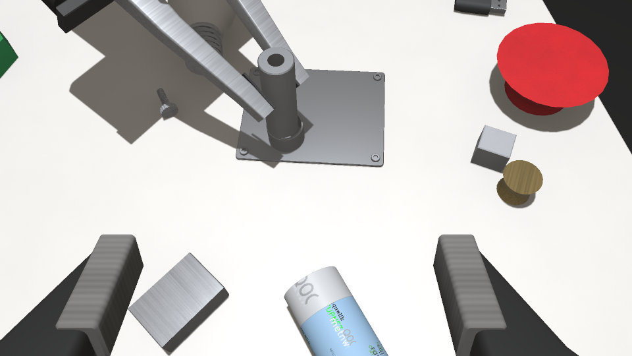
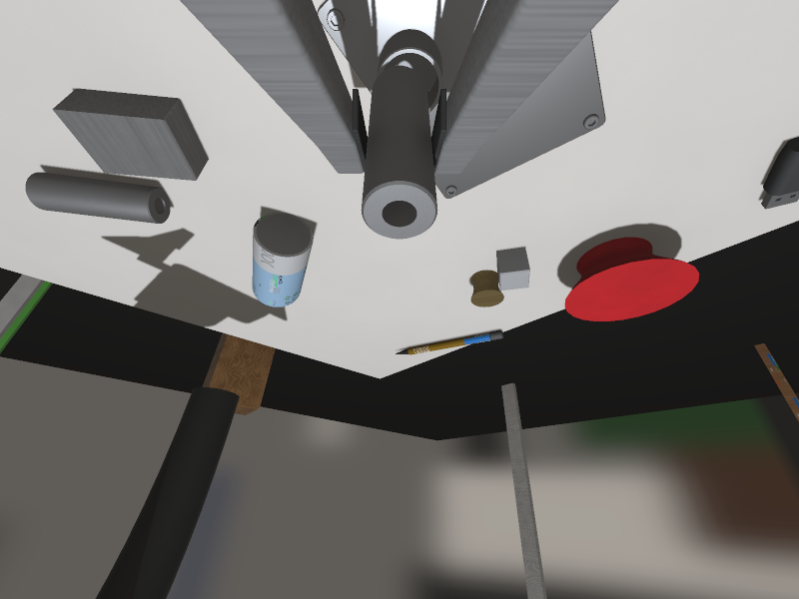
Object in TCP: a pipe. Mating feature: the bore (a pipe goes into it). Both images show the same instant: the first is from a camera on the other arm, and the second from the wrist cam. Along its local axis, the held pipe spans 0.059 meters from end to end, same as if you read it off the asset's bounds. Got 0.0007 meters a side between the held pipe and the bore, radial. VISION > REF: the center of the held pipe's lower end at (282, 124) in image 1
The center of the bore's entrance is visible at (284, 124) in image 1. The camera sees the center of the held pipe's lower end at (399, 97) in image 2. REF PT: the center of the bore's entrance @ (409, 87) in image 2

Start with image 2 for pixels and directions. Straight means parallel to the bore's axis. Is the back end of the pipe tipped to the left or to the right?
right
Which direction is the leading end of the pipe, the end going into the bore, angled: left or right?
left
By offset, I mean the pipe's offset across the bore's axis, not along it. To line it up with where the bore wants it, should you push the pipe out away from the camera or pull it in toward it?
Pull in
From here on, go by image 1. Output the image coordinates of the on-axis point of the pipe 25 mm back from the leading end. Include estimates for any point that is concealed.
(279, 100)
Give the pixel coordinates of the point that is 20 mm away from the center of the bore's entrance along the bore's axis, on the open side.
(282, 106)
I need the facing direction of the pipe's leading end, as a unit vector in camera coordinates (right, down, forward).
[0.00, 0.49, 0.87]
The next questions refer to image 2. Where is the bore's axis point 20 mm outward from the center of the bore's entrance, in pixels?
(407, 117)
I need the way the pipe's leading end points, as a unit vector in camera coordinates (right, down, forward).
[0.00, -0.85, 0.53]
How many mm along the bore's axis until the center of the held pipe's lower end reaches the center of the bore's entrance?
4.5 mm
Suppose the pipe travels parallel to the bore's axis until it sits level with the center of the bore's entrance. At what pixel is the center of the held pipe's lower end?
(400, 90)
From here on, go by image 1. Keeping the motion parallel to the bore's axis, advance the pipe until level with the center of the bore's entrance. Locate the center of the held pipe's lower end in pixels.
(282, 128)
